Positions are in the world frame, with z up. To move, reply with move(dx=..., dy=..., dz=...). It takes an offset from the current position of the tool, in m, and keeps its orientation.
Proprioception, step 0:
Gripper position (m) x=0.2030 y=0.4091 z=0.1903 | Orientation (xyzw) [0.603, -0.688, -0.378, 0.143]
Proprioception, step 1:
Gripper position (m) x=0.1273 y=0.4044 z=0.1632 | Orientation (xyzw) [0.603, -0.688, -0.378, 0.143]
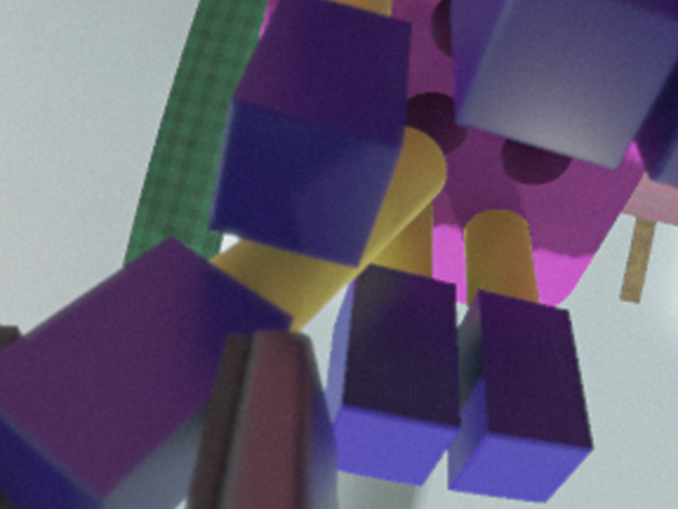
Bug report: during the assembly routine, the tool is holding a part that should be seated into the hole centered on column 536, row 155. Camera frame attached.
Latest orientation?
[0.603, -0.688, -0.378, 0.143]

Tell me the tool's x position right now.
0.1273 m
